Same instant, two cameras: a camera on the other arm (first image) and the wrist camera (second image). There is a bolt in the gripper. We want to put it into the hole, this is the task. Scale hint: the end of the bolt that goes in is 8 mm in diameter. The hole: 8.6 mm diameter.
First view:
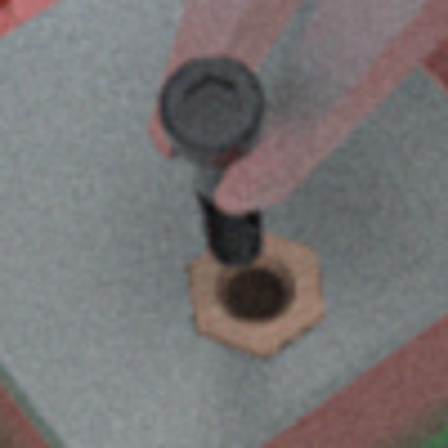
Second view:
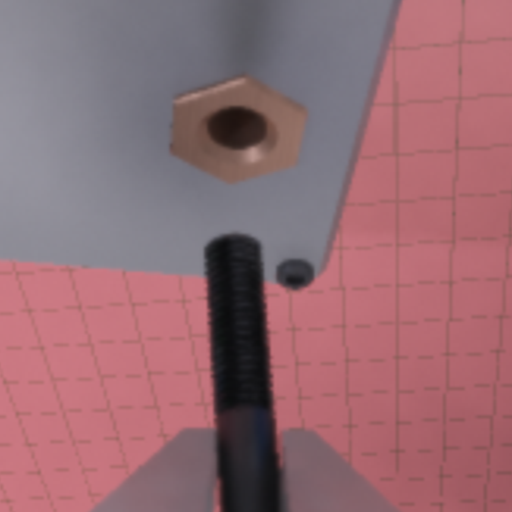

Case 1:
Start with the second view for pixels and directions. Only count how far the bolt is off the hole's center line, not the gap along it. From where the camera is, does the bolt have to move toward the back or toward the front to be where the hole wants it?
front
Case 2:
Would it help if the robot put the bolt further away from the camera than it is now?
No
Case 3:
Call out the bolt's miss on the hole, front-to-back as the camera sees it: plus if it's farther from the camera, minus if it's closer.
+3.0 mm
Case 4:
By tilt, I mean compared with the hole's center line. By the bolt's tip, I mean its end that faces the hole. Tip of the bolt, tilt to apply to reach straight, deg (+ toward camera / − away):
-7°
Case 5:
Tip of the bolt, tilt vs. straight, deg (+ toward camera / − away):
7°
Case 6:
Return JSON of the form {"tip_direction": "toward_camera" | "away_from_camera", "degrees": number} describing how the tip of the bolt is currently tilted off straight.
{"tip_direction": "toward_camera", "degrees": 7}
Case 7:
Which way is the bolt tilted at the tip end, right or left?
Left
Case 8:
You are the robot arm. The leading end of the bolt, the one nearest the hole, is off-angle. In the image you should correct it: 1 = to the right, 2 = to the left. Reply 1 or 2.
1
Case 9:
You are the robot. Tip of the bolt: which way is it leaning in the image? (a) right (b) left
b
